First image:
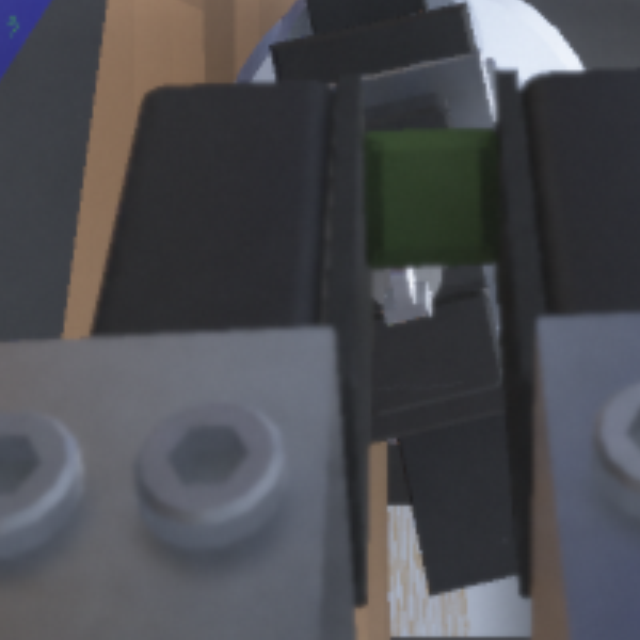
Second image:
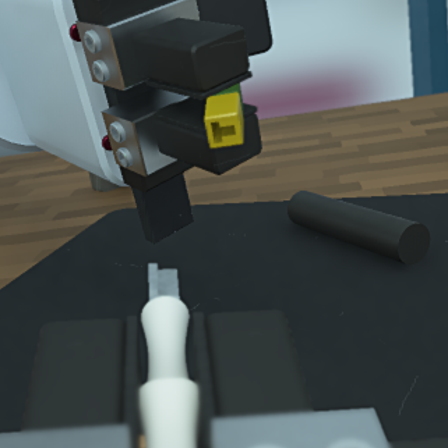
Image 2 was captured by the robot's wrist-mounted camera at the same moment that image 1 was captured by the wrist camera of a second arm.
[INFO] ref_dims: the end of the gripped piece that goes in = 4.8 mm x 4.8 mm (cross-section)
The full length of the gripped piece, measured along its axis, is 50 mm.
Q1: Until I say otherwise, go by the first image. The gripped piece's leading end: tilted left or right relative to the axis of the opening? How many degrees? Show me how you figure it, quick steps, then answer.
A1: Leading end at (403, 297)
10 mm back along its center line: (404, 280)
If it were straight, that would be at (405, 292)
The difference has a component of 0.7 px left
At about 9.04 px/mm, that's 0.7 / 9.04 = 0.1 mm
Its back end leans asin(0.1 / 10) = 1° that way, so its leading end points right
=> Right, 1°
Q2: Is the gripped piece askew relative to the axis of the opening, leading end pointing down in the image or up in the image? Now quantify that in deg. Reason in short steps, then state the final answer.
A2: Leading end at (403, 297)
10 mm back along its center line: (404, 280)
If it were straight, that would be at (405, 292)
The difference has a component of 12.0 px up in the image
At about 9.3 px/mm, that's 12.0 / 9.3 = 1.3 mm
Its back end leans asin(1.3 / 10) = 7° that way, so its leading end points down in the image
=> Down, 7°
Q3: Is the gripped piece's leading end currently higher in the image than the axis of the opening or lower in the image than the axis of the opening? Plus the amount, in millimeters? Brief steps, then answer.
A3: Leading end at (403, 297), opening at (431, 198)
Gap along the axis ≈ 50.6 mm
Pushed straight in, it lands at (391, 339)
Its miss has a component of 140.9 px down in the image
Scale that way ≈ 14.01 px/mm
Offset = 140.9 / 14.01 = 10.1 mm
=> Lower, 10.1 mm
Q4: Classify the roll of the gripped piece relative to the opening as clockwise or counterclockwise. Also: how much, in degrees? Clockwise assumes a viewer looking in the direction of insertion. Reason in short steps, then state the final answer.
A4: Across its leading end, its midline runs from (380, 303) to (425, 292)
Matched to the opening, that would run from (380, 298) to (426, 296)
So it's rolled about 10° clockwise
=> Clockwise, 10°
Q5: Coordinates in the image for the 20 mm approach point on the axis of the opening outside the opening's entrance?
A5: (431, 199)
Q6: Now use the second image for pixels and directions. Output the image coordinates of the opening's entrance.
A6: (223, 131)
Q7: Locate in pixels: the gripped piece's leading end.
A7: (163, 273)
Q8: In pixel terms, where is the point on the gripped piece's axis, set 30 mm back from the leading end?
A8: (168, 395)
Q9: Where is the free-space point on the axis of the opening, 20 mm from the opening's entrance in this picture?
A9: (221, 170)
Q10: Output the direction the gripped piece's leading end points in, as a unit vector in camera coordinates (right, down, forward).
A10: [-0.10, -0.53, 0.84]
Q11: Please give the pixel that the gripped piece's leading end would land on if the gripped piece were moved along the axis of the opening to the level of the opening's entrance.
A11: (184, 150)
